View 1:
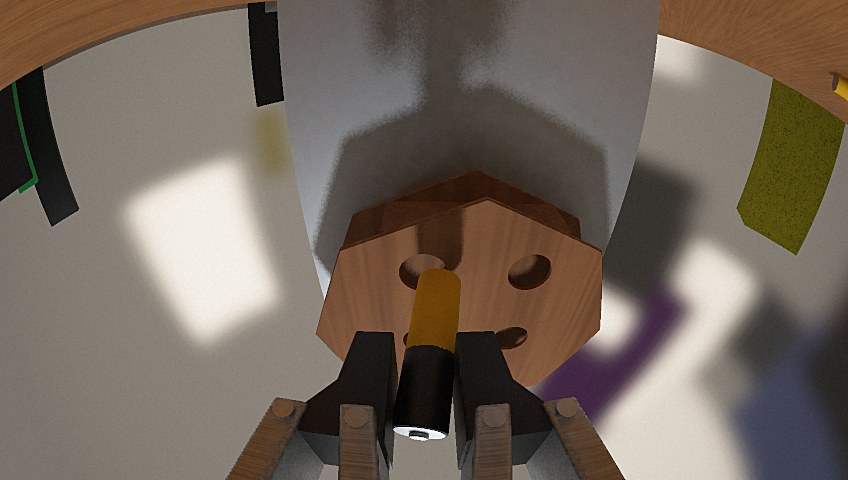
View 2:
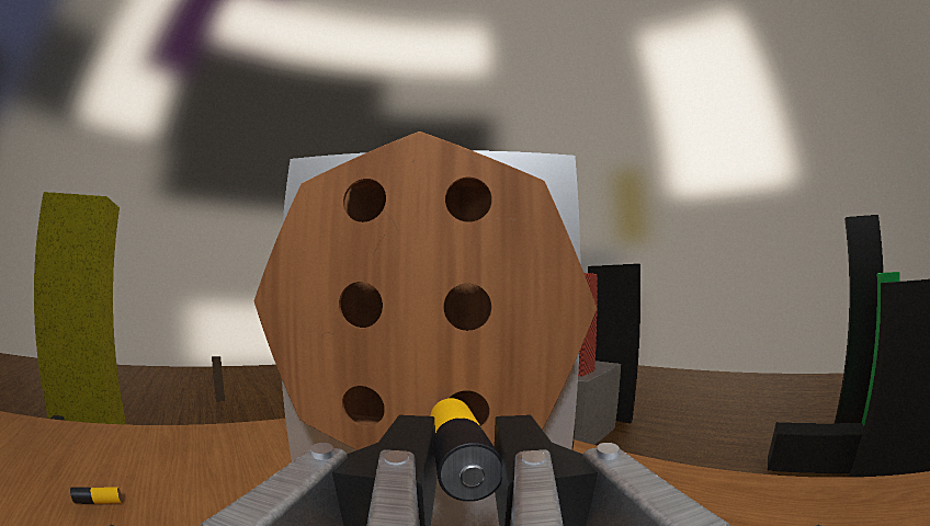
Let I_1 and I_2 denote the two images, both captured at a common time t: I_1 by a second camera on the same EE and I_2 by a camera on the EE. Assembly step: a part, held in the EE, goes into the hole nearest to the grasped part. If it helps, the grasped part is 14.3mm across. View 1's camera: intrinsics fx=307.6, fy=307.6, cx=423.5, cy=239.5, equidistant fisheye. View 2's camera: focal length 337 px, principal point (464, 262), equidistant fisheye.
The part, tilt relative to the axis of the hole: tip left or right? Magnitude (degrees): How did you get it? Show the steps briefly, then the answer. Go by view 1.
Tip at (439, 282)
50 mm back along its center line: (419, 433)
If it were straight, that would be at (446, 427)
The difference has a component of 27.6 px left
At about 4.27 px/mm, that's 27.6 / 4.27 = 6.5 mm
Its rear end leans asin(6.5 / 50) = 7° that way, so its tip points right
Answer: right, 7 deg
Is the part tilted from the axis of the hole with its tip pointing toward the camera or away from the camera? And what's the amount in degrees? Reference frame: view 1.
toward, 7 deg
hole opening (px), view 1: (423, 273)
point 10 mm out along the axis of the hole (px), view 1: (423, 293)
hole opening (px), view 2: (466, 412)
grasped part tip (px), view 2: (450, 417)
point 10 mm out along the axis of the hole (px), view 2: (466, 422)
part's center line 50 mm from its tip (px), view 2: (471, 474)
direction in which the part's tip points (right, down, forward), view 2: [-0.13, 0.20, 0.97]
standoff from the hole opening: 4.8 mm
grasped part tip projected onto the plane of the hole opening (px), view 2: (451, 412)
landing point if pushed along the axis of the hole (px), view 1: (439, 272)
